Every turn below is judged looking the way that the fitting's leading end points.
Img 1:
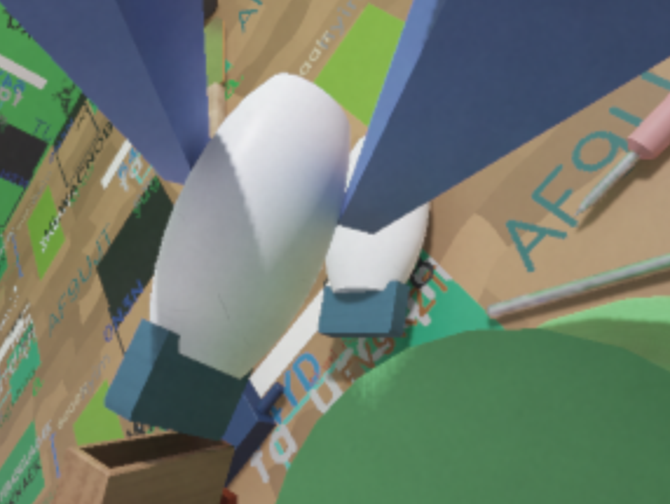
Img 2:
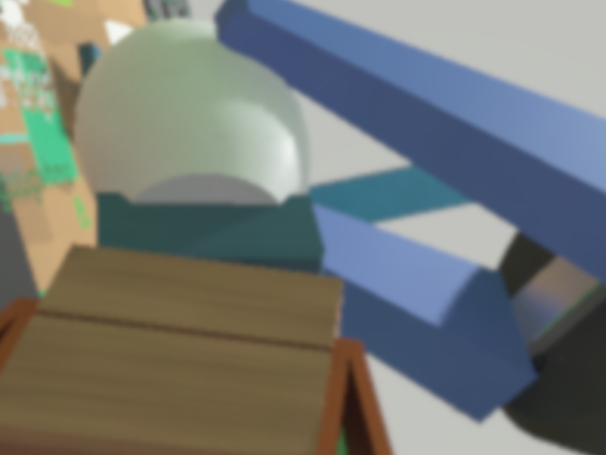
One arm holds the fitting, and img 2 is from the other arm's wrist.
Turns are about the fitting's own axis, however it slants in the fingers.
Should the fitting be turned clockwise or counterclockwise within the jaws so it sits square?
Counterclockwise
